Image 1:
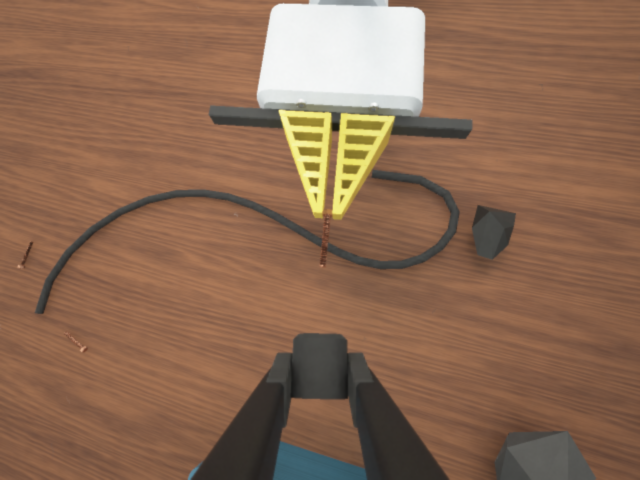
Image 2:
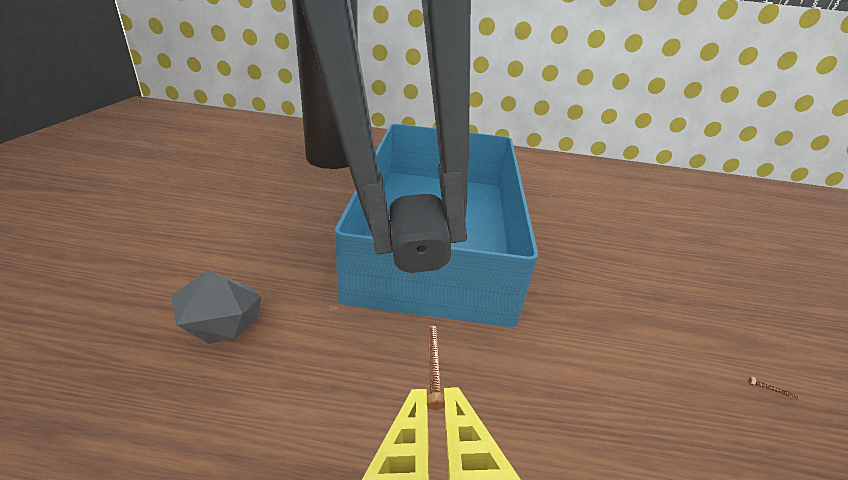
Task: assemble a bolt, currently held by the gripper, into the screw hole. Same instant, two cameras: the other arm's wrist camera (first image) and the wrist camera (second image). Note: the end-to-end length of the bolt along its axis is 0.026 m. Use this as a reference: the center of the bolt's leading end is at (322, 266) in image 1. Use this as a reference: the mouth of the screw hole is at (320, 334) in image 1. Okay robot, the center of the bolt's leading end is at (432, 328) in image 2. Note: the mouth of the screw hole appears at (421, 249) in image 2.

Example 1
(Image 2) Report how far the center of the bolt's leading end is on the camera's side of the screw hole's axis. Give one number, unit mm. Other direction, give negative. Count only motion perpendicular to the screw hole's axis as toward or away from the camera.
-4.9
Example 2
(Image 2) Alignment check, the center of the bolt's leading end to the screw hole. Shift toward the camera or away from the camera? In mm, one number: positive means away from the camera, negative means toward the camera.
-4.9
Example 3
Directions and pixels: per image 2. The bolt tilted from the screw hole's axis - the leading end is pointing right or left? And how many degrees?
Right, 5 degrees
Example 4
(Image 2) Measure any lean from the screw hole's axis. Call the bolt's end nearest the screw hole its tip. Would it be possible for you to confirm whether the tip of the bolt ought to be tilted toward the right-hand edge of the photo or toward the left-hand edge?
It ought to be tilted toward the left-hand edge.
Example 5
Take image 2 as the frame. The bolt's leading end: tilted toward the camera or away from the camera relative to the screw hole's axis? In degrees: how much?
Away, 8 degrees
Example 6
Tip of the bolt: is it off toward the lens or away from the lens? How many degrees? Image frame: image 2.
Away from the lens, 8°
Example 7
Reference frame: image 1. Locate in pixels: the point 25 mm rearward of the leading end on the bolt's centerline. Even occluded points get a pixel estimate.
(327, 213)
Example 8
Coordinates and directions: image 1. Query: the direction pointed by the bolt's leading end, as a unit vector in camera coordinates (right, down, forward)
[-0.10, 0.97, -0.24]
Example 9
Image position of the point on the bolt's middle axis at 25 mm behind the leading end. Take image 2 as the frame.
(435, 401)
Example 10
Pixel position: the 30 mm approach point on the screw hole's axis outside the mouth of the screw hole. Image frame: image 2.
(432, 320)
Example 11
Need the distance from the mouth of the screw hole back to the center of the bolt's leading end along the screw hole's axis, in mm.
29.7 mm
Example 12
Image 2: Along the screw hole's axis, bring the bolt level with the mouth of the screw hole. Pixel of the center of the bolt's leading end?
(422, 258)
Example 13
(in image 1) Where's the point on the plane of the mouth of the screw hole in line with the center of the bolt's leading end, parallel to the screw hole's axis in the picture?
(321, 336)
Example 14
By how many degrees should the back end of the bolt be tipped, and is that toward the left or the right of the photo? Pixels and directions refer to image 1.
5°, toward the left.
